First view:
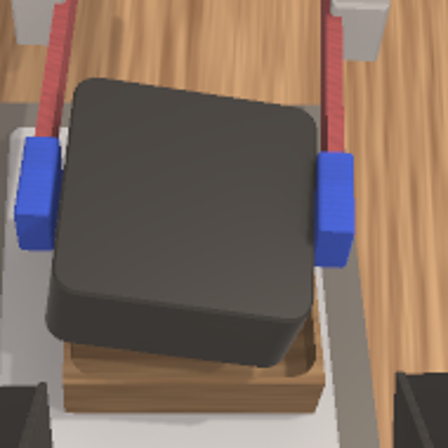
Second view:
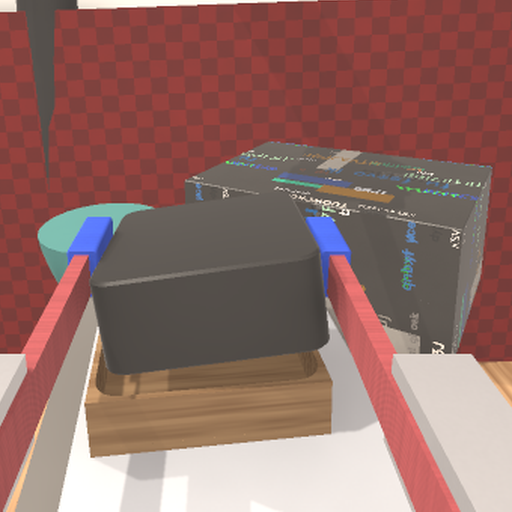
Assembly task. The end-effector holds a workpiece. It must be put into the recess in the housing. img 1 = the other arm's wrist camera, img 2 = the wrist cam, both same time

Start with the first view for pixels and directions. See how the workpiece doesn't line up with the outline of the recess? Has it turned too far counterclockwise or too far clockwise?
clockwise
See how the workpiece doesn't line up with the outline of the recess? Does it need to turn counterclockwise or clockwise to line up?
counterclockwise
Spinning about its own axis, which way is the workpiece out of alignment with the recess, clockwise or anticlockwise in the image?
It's out clockwise.
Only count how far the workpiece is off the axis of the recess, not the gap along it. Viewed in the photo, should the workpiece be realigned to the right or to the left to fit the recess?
Right
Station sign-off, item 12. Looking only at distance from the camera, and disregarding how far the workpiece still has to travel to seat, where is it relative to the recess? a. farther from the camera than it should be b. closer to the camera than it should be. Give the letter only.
a
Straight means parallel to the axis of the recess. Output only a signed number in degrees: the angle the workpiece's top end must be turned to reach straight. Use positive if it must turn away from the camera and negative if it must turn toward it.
3
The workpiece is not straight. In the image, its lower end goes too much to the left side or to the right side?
left
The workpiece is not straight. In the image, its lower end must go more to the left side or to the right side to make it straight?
right
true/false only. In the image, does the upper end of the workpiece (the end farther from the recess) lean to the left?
false
